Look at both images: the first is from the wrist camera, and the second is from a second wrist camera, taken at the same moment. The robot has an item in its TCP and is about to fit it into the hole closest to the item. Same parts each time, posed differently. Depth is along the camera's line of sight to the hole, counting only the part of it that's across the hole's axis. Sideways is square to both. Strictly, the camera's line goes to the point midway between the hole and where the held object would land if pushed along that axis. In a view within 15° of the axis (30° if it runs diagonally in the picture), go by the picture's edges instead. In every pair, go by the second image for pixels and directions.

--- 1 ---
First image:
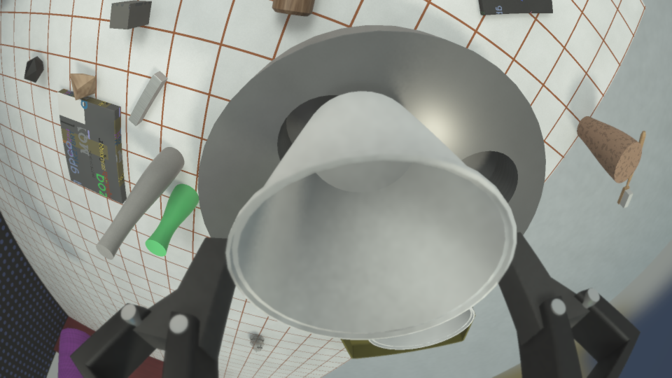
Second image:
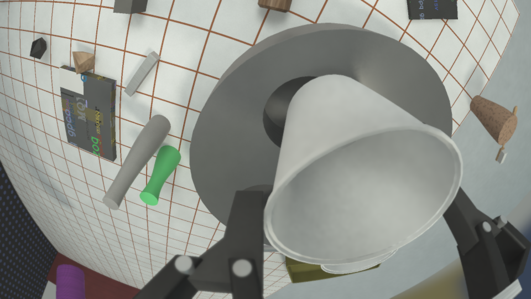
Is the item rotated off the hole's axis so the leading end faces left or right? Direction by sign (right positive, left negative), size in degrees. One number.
1
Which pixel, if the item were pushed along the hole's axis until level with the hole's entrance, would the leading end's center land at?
(328, 111)

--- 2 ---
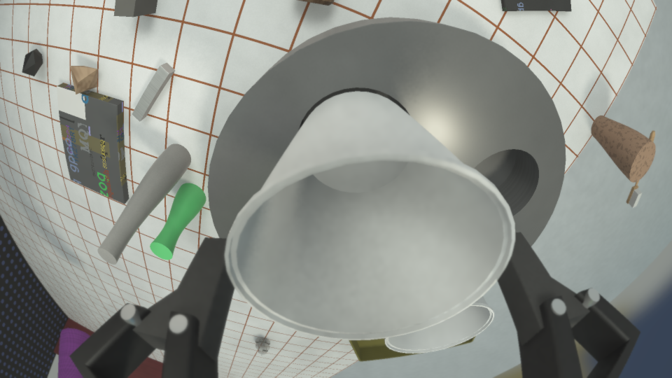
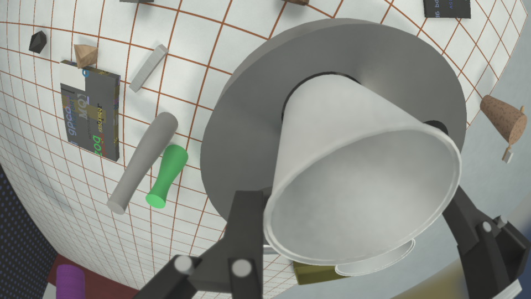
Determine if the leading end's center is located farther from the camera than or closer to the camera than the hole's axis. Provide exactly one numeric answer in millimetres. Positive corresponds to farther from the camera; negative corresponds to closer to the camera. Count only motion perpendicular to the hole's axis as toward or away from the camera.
0.0
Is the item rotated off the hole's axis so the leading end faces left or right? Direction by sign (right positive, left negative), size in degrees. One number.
0
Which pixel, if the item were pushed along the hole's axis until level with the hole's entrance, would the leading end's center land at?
(327, 116)

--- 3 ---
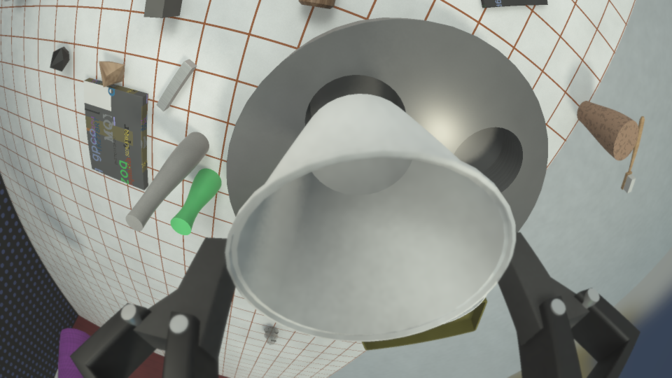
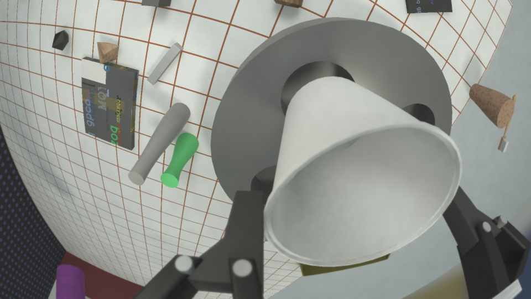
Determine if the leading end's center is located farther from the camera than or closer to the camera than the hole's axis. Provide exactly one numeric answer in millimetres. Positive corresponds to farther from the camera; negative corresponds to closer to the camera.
1.1
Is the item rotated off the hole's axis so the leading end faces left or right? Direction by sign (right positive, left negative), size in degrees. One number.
0
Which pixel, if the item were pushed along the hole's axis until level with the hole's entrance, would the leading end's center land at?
(320, 101)

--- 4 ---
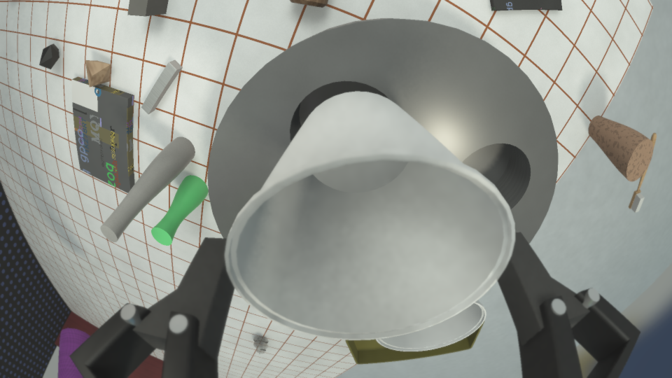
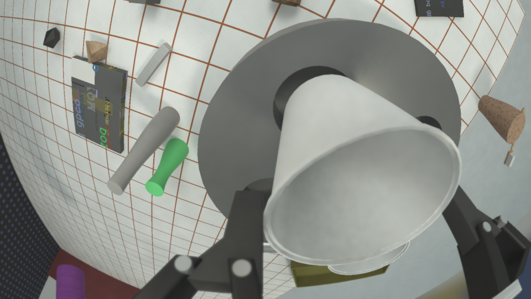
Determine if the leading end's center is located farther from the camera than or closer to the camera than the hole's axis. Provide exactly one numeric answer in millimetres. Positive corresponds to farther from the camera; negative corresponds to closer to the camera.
2.9
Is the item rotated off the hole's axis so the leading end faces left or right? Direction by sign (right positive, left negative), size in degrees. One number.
-1
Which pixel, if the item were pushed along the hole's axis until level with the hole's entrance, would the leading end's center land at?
(325, 110)
